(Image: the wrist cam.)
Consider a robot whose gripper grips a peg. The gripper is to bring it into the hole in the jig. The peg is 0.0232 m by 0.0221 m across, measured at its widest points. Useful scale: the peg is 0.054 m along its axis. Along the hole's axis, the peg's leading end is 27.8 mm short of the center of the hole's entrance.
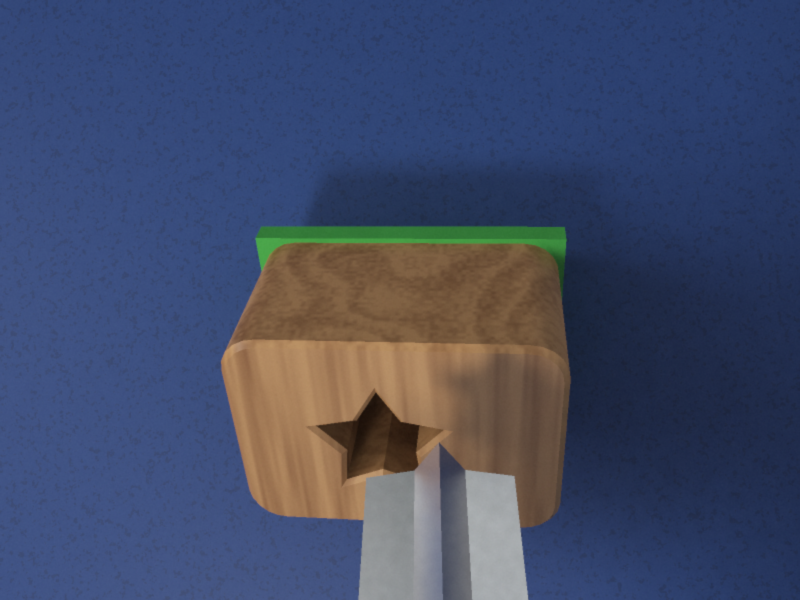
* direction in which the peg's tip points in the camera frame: [0.02, -0.64, 0.77]

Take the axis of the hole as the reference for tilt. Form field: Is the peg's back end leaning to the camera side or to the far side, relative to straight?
The back end leans 5° to the far side.

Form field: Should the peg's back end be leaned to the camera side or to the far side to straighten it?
The back end should be leaned 5° to the camera side.
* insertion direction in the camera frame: [0.11, -0.56, 0.82]

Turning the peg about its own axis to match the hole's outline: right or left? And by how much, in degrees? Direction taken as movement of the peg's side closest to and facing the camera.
1 degree left

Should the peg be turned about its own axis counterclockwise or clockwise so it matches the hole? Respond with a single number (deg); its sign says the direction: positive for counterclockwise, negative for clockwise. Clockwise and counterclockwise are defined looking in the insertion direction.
1

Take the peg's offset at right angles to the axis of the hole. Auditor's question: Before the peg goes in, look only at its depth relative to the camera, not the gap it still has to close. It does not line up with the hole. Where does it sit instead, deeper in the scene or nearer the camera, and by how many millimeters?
Nearer the camera, 20.4 mm

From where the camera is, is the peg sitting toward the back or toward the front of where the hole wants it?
front
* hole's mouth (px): (380, 446)
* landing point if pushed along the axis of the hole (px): (449, 378)

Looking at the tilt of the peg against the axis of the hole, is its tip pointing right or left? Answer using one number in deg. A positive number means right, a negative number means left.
-5
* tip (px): (440, 491)
